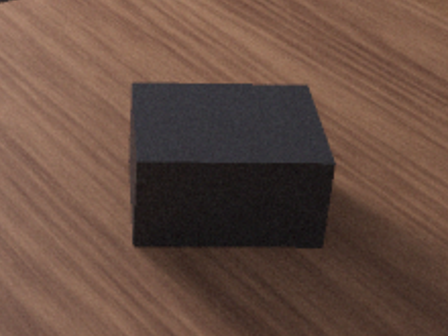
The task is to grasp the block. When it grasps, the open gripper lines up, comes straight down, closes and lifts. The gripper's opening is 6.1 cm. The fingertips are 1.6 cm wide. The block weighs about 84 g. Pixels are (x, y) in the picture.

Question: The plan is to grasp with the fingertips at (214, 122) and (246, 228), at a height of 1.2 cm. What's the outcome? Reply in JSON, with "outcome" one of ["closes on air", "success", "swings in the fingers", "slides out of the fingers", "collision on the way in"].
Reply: {"outcome": "success"}
